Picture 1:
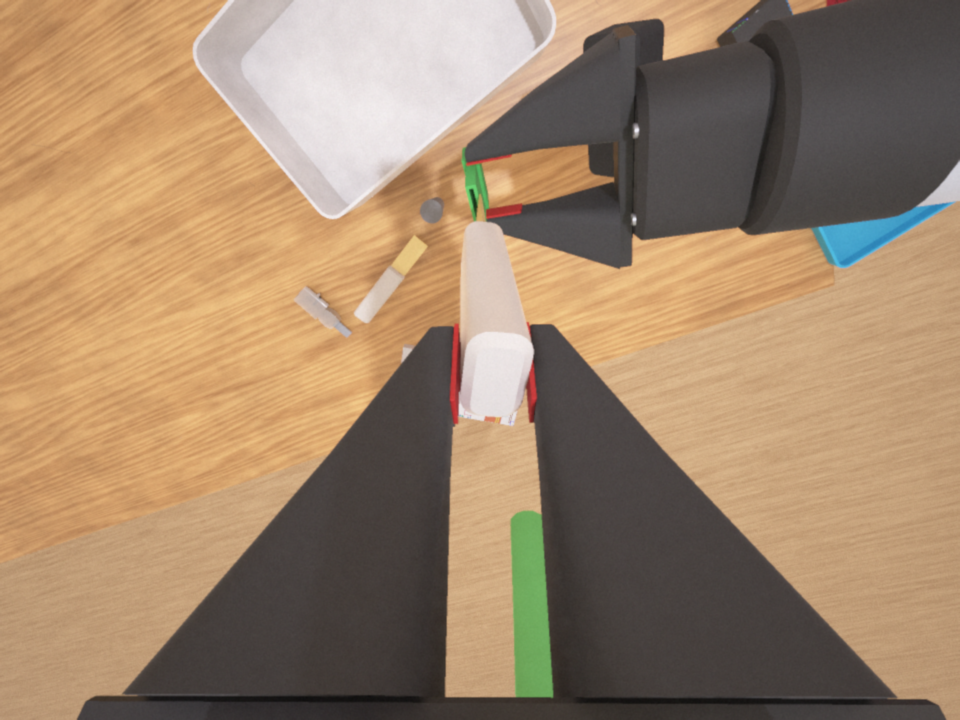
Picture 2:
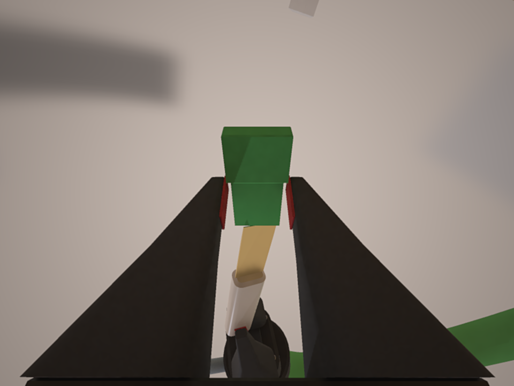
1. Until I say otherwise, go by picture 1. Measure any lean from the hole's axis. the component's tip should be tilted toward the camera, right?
yes
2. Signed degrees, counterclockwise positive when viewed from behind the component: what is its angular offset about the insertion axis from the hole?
-20
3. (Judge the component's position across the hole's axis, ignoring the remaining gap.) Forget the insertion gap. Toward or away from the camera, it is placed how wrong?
Too far away from the camera
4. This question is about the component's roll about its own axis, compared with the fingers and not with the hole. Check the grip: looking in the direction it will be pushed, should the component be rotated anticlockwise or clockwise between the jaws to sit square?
It should be rotated anticlockwise between the jaws.
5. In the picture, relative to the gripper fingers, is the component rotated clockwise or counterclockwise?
It's rotated clockwise.
